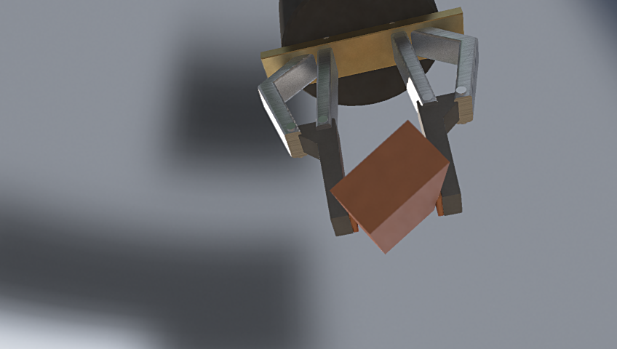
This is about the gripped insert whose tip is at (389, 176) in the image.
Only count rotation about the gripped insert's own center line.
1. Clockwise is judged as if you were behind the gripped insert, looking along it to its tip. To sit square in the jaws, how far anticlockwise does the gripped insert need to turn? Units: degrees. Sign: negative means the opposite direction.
31
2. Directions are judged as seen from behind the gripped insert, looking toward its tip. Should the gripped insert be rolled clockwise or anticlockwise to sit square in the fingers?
Anticlockwise
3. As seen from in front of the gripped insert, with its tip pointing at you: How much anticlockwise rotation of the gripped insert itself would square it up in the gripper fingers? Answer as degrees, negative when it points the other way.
-31
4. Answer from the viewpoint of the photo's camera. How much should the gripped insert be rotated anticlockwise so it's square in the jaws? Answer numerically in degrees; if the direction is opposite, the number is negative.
-31
